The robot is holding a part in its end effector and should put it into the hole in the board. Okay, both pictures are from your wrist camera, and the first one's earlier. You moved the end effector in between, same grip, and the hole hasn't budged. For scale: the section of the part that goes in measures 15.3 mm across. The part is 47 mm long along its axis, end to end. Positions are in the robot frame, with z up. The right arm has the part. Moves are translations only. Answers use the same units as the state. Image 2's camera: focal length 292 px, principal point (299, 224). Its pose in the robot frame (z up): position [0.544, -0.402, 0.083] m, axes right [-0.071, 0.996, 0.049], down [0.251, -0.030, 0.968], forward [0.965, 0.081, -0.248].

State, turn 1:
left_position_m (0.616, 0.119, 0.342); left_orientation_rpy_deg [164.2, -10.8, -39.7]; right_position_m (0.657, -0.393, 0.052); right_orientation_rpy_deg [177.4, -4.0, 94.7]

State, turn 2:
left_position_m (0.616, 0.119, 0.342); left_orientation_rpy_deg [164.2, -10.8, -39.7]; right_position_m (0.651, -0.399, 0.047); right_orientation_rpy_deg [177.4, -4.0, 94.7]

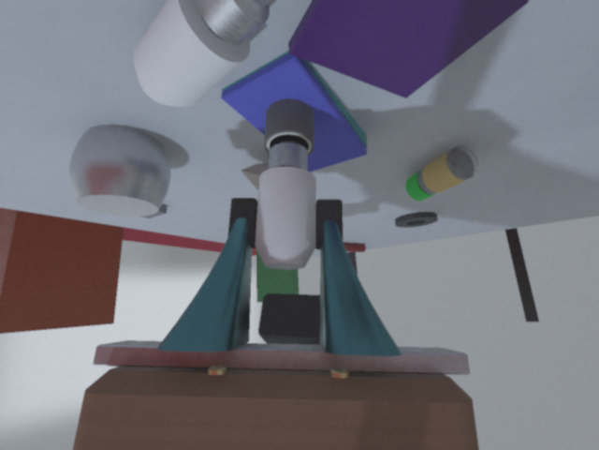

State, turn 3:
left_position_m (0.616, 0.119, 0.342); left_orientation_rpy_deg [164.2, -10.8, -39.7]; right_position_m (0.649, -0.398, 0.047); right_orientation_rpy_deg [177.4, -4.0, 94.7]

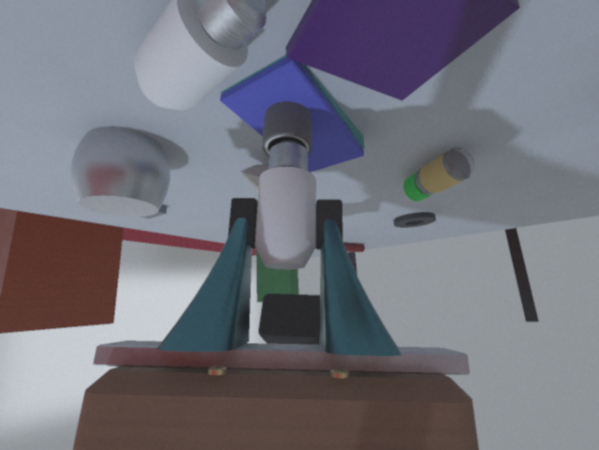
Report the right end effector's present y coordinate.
-0.398 m
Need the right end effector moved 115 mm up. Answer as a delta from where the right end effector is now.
(0.000, 0.000, 0.115)
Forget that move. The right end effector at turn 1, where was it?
(0.657, -0.393, 0.052)
